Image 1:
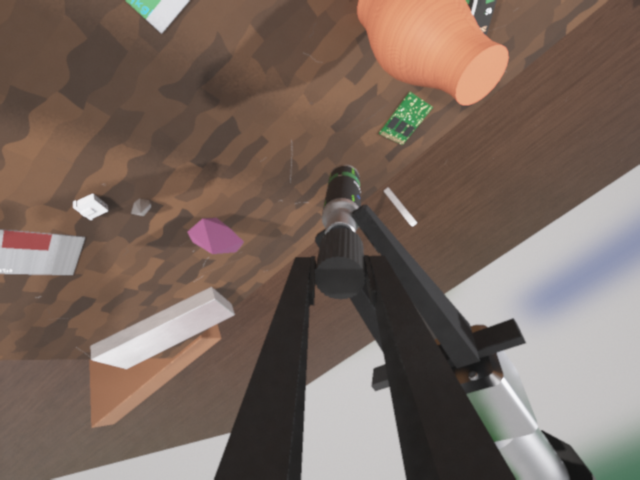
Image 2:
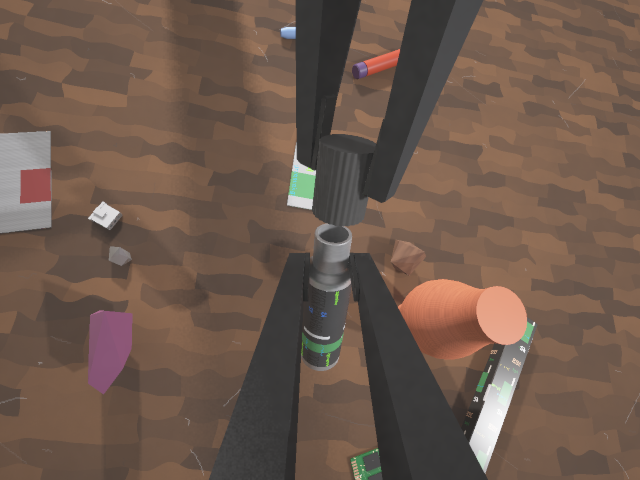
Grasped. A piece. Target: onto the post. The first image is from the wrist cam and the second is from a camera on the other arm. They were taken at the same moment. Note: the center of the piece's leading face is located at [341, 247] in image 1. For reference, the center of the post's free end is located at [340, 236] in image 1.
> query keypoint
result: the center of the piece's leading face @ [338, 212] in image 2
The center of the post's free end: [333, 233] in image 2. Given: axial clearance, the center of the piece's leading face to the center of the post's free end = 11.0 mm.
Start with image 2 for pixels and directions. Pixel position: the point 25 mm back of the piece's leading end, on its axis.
[348, 151]
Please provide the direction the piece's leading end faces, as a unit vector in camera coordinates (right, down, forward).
[-0.11, 0.83, 0.55]
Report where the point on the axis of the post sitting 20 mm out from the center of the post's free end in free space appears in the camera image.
[338, 191]
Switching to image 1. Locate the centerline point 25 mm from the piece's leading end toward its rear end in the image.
[339, 274]
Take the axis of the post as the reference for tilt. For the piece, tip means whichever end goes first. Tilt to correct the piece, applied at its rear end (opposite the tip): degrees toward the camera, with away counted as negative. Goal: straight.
-4°
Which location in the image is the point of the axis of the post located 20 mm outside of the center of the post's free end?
[338, 257]
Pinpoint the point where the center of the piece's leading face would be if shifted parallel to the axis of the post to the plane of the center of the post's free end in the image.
[342, 236]
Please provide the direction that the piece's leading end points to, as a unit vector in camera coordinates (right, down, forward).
[0.09, -0.44, 0.89]
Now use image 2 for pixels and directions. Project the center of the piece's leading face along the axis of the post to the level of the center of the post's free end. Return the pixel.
[335, 234]
